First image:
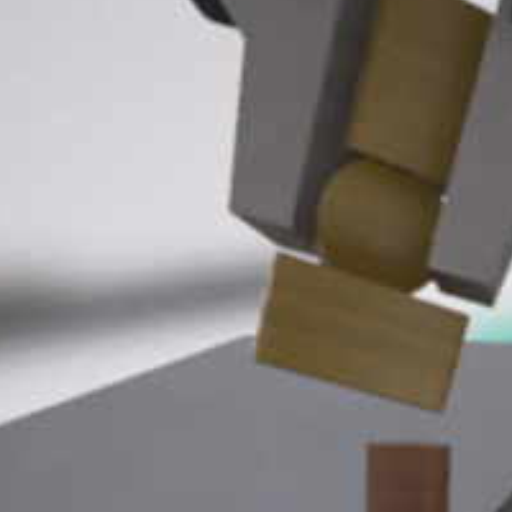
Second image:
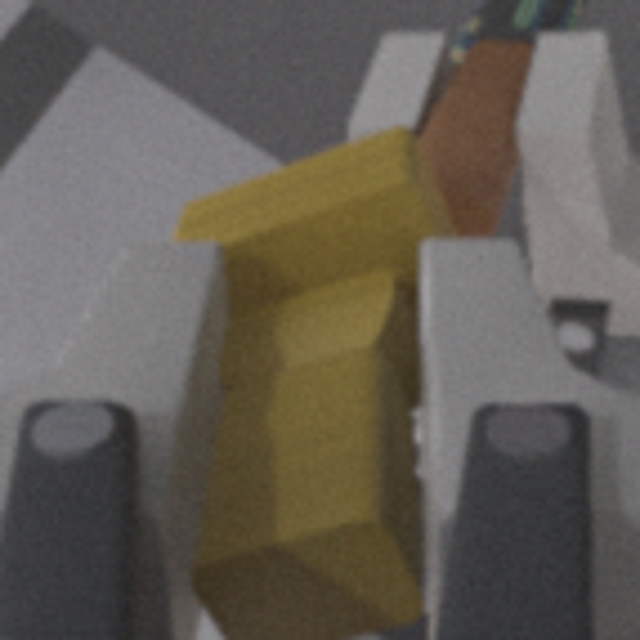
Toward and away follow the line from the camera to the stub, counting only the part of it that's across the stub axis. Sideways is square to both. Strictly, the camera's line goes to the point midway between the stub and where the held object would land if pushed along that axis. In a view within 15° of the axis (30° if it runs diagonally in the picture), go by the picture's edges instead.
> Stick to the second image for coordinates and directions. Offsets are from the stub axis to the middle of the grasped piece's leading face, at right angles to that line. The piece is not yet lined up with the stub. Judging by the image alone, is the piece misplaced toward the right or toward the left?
Toward the left
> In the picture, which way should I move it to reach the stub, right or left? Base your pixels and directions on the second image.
right
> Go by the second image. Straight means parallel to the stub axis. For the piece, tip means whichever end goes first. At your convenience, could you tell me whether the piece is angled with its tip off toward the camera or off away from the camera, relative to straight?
Away
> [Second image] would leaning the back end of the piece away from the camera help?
yes
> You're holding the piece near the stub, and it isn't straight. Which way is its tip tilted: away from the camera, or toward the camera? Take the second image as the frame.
away
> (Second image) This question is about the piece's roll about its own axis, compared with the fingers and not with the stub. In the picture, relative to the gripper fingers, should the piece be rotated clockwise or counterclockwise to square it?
It should be rotated clockwise.
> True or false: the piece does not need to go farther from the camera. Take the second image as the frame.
True
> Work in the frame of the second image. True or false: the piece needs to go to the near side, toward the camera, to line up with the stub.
True
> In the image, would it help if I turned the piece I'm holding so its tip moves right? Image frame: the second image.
Yes
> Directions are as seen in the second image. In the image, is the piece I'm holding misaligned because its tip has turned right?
No
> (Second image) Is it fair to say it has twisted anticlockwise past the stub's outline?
Yes
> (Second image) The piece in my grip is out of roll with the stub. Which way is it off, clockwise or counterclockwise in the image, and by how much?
Counterclockwise, by 21.3°.
